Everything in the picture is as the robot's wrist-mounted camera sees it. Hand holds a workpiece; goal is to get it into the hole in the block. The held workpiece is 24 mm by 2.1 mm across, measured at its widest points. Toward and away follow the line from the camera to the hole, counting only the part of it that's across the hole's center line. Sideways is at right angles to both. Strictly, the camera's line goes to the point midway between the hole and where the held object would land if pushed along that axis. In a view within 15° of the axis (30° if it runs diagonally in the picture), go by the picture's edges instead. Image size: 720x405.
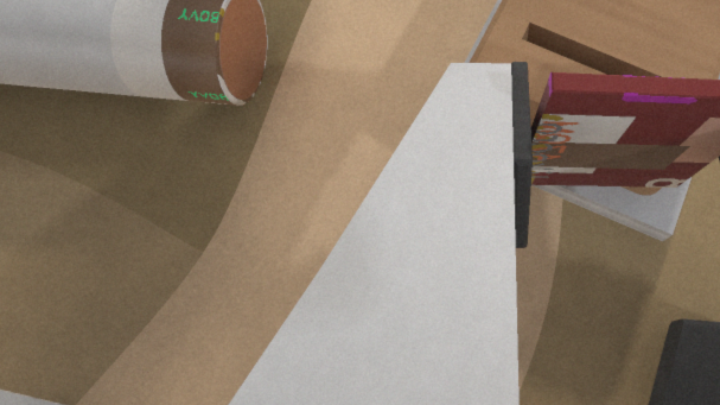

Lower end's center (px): [597, 179]
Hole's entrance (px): [597, 60]
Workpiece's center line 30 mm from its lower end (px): [667, 95]
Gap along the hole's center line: 2.2 mm
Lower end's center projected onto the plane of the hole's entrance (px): [594, 184]

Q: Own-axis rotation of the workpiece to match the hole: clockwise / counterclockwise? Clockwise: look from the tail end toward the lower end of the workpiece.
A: Clockwise

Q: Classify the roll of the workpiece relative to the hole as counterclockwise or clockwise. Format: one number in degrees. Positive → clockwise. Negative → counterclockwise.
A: -24

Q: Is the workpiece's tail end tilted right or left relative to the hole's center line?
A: Right

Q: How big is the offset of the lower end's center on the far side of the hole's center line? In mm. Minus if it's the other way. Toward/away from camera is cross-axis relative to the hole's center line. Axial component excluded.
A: -19.4
